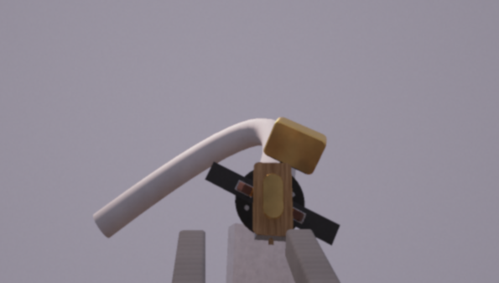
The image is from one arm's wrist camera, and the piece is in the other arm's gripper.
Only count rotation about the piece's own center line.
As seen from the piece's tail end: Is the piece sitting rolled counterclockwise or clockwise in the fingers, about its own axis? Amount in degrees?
24° clockwise
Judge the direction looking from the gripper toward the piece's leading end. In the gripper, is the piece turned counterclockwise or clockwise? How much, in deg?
24° clockwise
